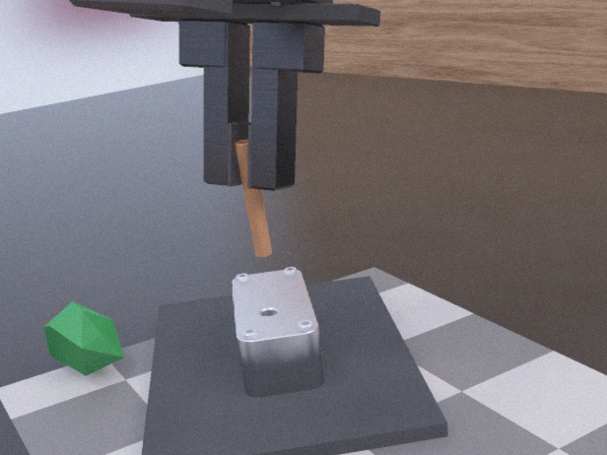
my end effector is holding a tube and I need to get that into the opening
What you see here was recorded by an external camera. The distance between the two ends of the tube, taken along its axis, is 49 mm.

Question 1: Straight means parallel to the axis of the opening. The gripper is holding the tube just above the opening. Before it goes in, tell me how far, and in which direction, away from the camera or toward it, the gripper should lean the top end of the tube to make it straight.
3 degrees, away from the camera
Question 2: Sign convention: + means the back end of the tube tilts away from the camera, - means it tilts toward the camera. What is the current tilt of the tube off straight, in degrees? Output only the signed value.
-3
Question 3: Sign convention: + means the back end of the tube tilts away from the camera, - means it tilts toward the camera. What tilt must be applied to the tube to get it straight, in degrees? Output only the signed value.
+3
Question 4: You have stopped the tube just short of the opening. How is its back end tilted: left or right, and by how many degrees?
Left, 2°
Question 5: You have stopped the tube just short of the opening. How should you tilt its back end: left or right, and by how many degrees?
Right, 2°
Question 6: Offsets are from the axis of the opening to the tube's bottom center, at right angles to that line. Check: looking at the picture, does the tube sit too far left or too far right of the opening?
Too far right
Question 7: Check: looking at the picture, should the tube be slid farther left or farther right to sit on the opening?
Farther left
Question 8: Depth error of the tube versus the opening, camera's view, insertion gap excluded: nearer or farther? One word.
farther
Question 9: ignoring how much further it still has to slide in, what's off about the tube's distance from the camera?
it's too far
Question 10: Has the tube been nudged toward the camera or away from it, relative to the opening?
Away from it
